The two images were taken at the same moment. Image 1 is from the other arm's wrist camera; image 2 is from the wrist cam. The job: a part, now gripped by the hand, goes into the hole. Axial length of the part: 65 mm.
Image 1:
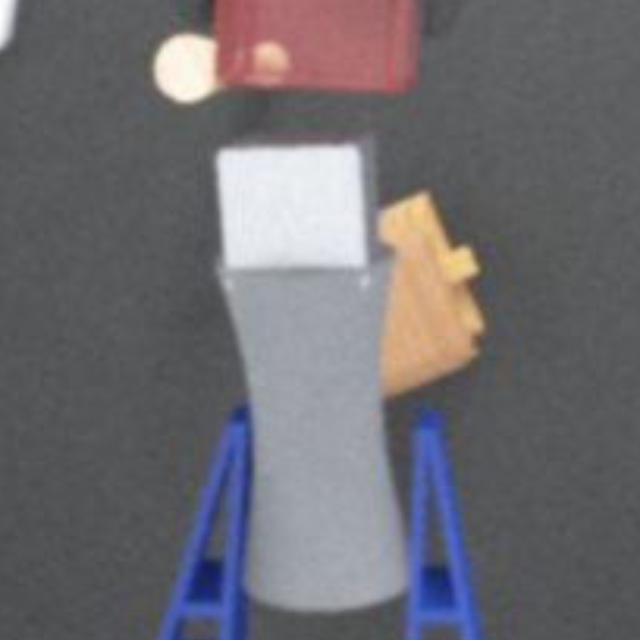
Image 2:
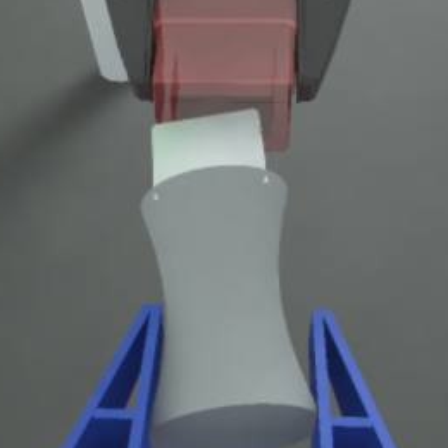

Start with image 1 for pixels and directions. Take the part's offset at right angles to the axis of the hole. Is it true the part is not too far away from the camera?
Yes
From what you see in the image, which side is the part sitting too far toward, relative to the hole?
The left
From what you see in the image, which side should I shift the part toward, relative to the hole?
The right
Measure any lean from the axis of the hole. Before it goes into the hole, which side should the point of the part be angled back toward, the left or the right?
It should be angled back toward the right.
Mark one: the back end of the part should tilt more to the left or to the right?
left
